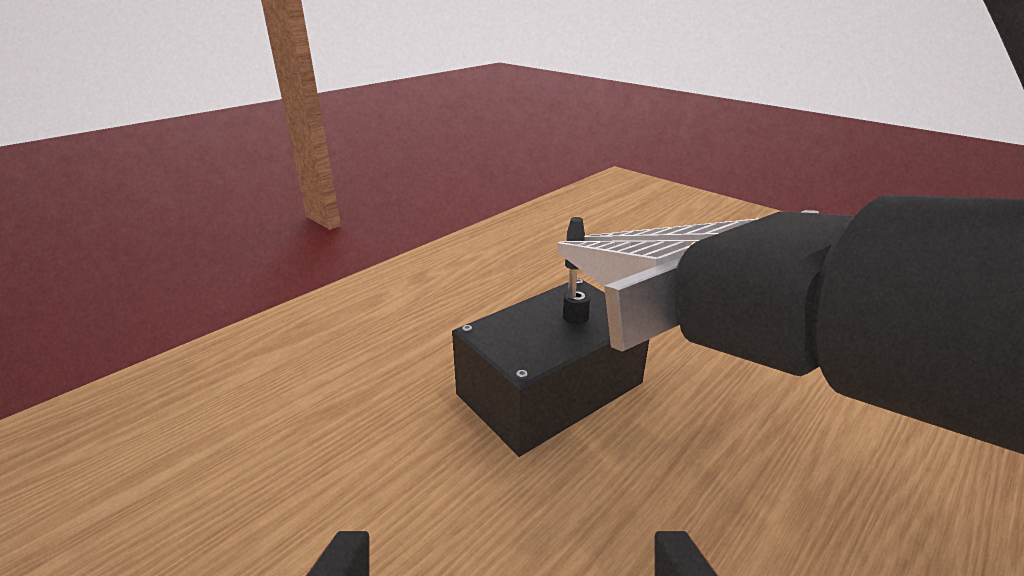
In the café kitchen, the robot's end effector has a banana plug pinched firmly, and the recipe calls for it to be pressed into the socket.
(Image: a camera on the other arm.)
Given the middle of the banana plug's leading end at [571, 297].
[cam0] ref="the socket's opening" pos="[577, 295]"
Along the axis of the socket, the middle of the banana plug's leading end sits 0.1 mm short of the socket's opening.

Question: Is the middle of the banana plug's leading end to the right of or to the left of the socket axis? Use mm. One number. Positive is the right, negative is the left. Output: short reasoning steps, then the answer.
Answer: Tip at [571, 297], socket at [577, 295]
Gap along the axis ≈ 0.1 mm
Pushed straight in, it lands at [571, 297]
Its miss has a component of 5.6 px to the left
Scale that way ≈ 2.04 px/mm
Offset = 5.6 / 2.04 = 2.7 mm
=> -2.7
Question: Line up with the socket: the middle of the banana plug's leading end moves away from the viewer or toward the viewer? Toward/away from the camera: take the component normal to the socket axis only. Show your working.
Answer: Tip at [571, 297], socket at [577, 295]
Gap along the axis ≈ 0.1 mm
Pushed straight in, it lands at [571, 297]
Its miss has a component of 2.6 px toward the viewer
Scale that way ≈ 1.06 px/mm
Offset = 2.6 / 1.06 = 2.5 mm
=> Away
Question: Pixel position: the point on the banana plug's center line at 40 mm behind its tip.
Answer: [576, 222]
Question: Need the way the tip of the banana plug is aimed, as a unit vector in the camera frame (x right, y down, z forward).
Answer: [0.00, 0.86, 0.52]
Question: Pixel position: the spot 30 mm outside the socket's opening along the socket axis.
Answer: [581, 240]
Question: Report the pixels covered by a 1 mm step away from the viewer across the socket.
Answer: 1.1
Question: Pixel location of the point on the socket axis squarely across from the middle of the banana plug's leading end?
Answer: [577, 295]
